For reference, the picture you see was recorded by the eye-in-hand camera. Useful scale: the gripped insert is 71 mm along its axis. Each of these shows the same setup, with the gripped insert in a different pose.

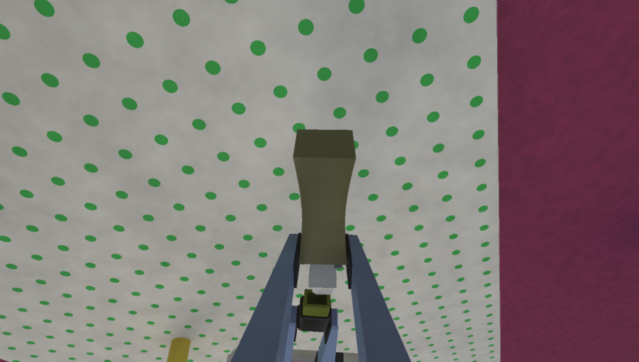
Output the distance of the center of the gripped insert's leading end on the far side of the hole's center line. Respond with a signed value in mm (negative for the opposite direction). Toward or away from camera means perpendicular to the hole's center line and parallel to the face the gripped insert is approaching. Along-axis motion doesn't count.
-0.9
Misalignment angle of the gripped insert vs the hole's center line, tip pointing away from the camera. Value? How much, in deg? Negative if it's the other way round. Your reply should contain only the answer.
-8
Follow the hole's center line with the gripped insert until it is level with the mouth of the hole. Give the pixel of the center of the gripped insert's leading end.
(320, 300)
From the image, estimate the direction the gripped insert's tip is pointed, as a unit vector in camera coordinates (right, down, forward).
[0.00, 0.80, 0.60]

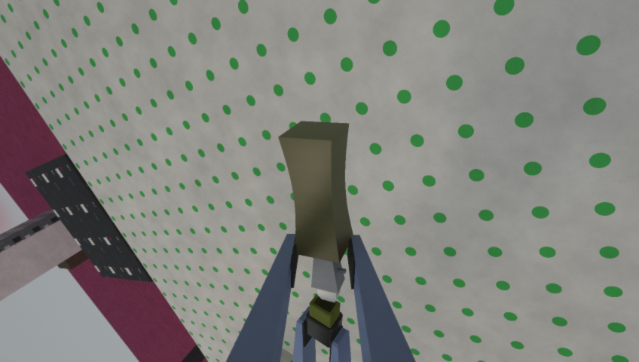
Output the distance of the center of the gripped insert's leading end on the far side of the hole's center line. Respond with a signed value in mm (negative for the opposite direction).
-5.7
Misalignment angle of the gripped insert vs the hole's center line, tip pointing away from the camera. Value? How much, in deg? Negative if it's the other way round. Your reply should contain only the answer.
-10
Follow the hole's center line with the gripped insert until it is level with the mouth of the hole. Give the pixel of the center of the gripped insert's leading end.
(328, 315)
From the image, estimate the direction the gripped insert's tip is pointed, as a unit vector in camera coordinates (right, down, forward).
[0.08, 0.89, 0.45]

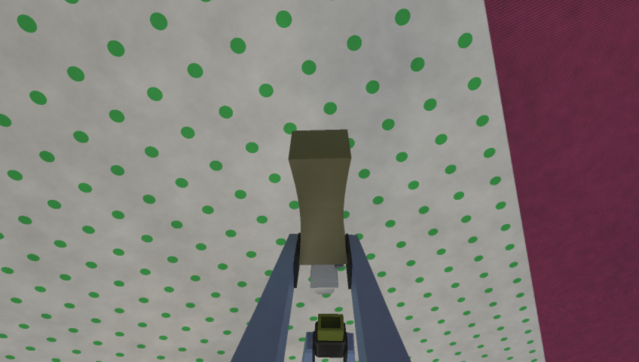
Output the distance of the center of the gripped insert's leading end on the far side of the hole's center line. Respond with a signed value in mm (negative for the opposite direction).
3.2
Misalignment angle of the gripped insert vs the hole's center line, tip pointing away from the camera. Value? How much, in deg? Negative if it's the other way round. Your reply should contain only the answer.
-3
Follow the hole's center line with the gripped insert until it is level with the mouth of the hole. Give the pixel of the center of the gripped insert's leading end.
(324, 315)
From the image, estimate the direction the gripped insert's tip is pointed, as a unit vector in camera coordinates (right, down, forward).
[0.03, 0.80, 0.60]

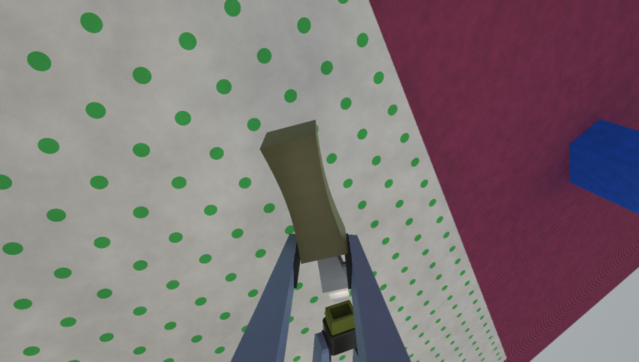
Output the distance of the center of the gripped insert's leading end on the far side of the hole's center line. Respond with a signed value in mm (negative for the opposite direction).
-1.3
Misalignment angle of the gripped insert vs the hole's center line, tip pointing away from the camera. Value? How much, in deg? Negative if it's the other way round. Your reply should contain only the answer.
-9
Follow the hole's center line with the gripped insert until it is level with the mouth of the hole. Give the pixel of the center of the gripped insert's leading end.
(340, 313)
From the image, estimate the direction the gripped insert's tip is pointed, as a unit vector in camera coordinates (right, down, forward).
[0.25, 0.87, 0.42]

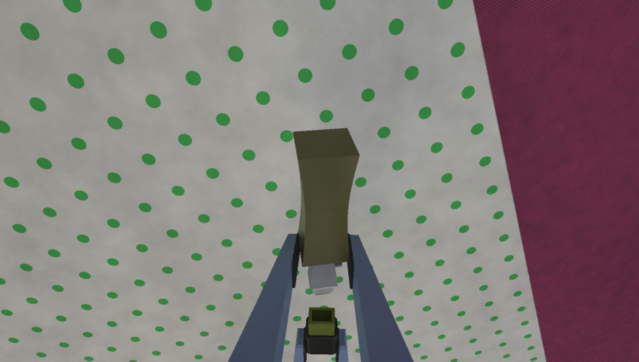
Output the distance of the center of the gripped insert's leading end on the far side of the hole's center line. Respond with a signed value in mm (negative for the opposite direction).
1.9
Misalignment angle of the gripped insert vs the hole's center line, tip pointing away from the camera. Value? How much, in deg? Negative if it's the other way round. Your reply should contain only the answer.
0
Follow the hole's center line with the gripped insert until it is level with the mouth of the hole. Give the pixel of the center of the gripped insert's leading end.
(321, 311)
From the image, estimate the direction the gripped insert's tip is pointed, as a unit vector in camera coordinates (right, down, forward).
[0.00, 0.80, 0.60]

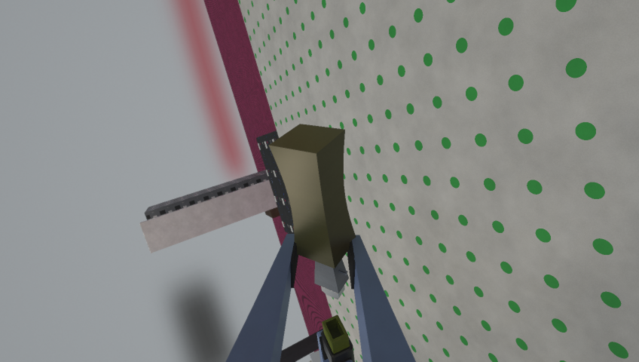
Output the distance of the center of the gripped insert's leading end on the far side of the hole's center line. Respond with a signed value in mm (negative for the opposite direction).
0.5
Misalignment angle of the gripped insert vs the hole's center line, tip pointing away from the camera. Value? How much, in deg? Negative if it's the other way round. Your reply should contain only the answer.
-3
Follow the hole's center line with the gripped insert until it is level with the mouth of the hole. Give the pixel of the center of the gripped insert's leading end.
(339, 326)
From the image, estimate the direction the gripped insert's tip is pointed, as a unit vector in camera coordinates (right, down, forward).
[0.14, 0.84, 0.52]

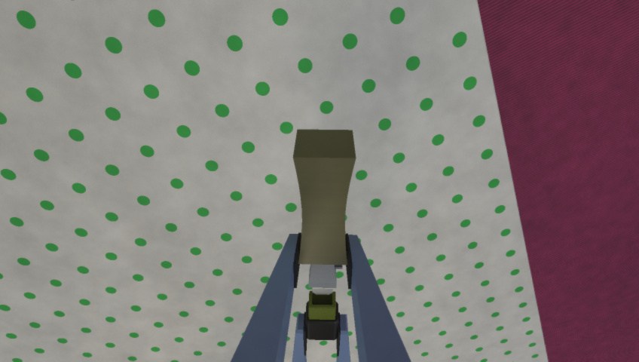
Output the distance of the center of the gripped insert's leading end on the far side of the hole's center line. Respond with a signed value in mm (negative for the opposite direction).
0.0
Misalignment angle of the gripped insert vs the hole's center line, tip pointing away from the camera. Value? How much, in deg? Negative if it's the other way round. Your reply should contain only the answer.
0
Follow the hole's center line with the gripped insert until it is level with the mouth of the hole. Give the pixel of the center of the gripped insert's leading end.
(322, 298)
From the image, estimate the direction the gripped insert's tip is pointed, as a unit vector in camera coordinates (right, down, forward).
[0.00, 0.80, 0.60]

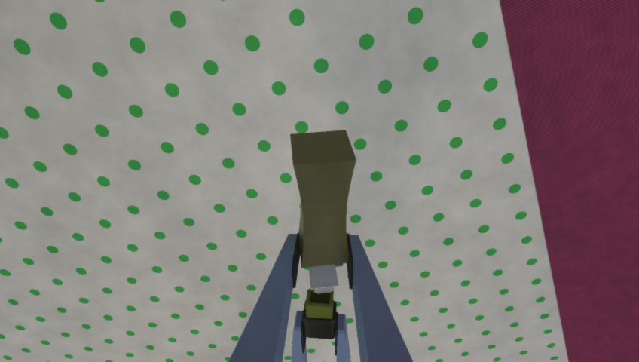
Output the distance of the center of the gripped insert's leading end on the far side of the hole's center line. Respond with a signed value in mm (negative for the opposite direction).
-0.1
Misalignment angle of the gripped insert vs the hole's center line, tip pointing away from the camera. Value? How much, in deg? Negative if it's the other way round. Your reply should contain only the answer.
2
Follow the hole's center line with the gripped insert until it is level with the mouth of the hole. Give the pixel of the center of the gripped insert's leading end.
(323, 297)
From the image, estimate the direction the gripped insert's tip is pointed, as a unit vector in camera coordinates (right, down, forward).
[0.02, 0.78, 0.62]
